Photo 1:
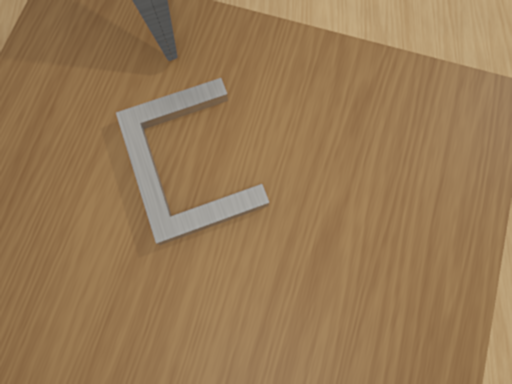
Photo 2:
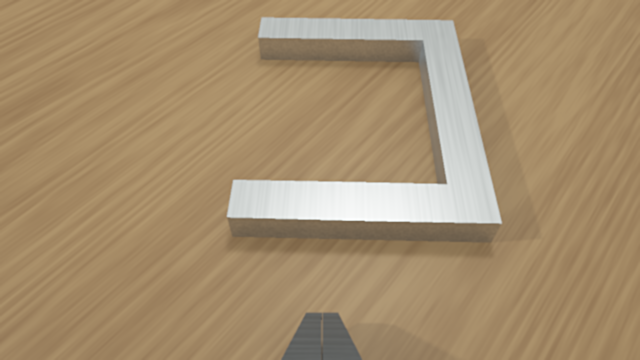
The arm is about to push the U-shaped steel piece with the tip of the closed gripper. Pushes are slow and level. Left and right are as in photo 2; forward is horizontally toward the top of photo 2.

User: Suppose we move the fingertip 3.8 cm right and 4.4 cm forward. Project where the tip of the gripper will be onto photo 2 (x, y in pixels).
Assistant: (433, 200)

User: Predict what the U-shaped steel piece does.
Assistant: It slides, and turns counterclockwise by about 10° (seen from above).

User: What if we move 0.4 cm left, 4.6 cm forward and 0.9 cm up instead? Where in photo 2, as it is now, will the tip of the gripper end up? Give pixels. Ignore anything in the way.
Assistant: (309, 181)
